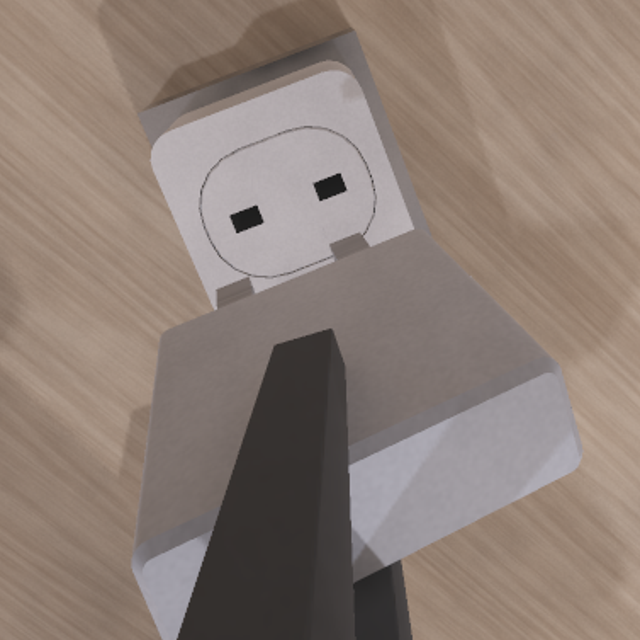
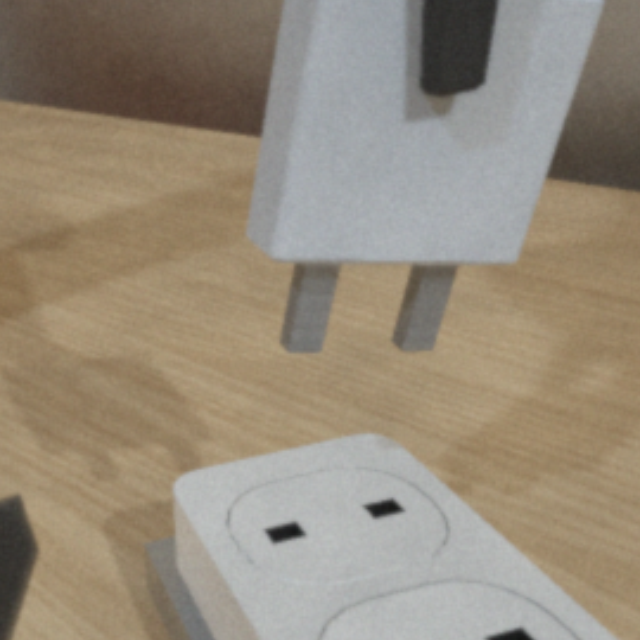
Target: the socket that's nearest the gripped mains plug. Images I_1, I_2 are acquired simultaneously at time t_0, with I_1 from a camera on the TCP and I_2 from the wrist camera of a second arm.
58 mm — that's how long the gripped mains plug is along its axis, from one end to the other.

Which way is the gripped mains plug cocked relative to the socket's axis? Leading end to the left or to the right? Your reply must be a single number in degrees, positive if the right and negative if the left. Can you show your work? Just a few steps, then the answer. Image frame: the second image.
Leading end at (356, 348)
30 mm back along its center line: (399, 178)
If it were straight, that would be at (370, 178)
The difference has a component of 28.8 px to the right
At about 6.54 px/mm, that's 28.8 / 6.54 = 4.4 mm
Its tail end leans asin(4.4 / 30) = 8° that way, so its leading end points to the left
So: -8
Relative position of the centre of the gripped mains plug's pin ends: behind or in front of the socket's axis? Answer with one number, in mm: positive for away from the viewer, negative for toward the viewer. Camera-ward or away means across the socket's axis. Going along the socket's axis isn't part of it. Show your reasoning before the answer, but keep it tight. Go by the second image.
The second image: leading end at (356, 348), socket at (335, 520)
The first image: leading end at (292, 268), socket at (288, 203)
Let g be the gap along the axis, d the offset away from the second image's camera, and s the offset to the right in the second image
s ≈ 1.4 mm
In the second image it looks 30.7 mm out along the axis: 0.8 g + 0.6 d = 30.7
In the first image it looks 11.9 mm out along the axis: 0.33 g - 0.94 d + 0.11 s = 11.9
Solving: g = 37.8 mm, d = 0.8 mm
So: 0.8
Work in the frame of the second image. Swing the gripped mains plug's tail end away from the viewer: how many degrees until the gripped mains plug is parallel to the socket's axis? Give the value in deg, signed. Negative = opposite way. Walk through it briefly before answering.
If it were straight, the gripped mains plug would be seen about 64° from end-on
It's seen about 68° from end-on
Its tail end leans 68 - 64 = 4° away from the viewer, so its leading end points toward the viewer
So: -4
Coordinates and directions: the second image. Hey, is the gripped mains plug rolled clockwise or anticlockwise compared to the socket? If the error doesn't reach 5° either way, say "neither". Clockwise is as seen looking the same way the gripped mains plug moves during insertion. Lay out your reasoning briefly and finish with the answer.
Across its leading end, its midline runs from (283, 350) to (426, 347)
Matched to the socket, that would run from (284, 351) to (424, 345)
So it's rolled about 3° clockwise
So: neither
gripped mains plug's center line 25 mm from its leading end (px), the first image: (316, 336)
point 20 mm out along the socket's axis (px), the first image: (286, 234)
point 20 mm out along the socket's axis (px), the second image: (341, 436)
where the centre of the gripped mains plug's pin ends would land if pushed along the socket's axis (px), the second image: (342, 518)
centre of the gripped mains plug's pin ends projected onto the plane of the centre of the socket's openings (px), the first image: (294, 200)
